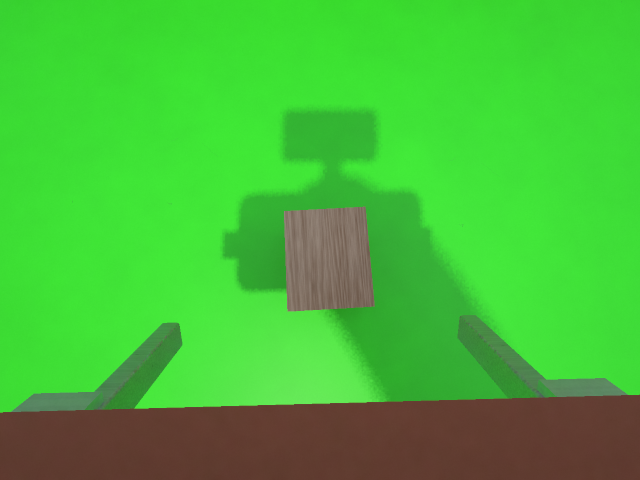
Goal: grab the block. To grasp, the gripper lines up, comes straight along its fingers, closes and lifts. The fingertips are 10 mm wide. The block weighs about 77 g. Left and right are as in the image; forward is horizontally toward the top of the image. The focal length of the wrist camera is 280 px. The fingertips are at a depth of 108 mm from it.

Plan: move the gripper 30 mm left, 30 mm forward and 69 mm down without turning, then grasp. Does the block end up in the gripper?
No
